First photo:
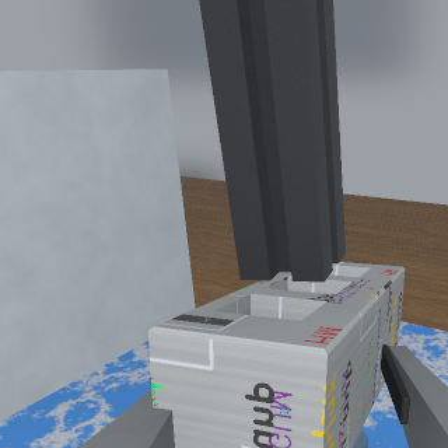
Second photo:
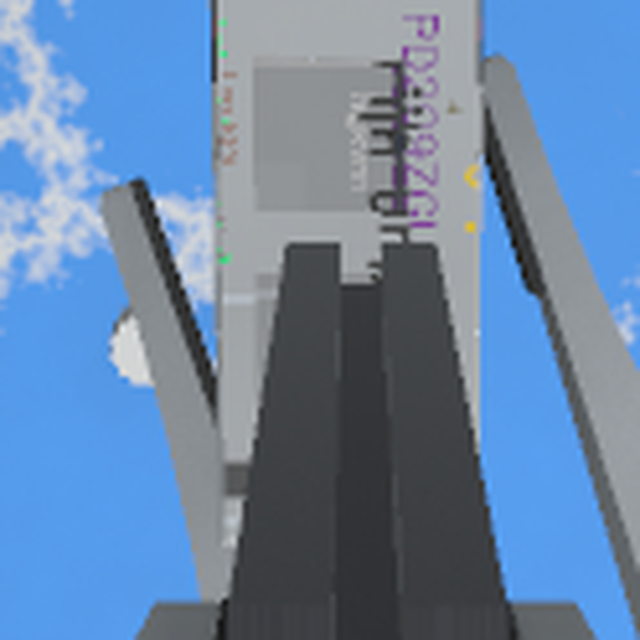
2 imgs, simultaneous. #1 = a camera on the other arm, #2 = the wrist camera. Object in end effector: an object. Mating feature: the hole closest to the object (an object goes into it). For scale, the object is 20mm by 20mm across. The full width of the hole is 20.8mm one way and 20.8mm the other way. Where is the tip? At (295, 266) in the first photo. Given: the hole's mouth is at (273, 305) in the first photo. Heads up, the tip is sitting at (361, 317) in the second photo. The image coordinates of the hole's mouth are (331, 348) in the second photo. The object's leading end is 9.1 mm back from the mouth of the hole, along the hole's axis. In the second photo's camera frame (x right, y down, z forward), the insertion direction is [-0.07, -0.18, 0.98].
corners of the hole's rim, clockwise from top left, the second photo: (255, 273), (405, 272), (405, 422), (257, 423)
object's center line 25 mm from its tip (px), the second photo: (361, 366)
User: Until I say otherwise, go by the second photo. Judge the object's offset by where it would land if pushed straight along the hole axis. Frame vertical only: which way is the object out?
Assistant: Toward the top
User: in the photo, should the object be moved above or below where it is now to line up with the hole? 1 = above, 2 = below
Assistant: 2
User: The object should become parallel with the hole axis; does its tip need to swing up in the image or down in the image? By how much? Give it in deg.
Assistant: 11.0 deg down
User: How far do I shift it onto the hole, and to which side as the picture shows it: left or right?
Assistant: 3.6 mm to the left
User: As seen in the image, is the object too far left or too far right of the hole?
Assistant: Too far right
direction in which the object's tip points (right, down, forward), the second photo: [-0.01, -0.36, 0.93]
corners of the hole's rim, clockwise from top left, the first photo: (213, 310), (250, 293), (327, 301), (301, 320)
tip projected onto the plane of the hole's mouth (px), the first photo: (294, 303)
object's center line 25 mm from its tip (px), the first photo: (284, 156)
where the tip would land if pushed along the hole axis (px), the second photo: (356, 314)
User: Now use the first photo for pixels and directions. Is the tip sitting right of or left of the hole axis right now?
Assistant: right
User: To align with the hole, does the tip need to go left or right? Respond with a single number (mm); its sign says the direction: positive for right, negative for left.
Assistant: -5.0
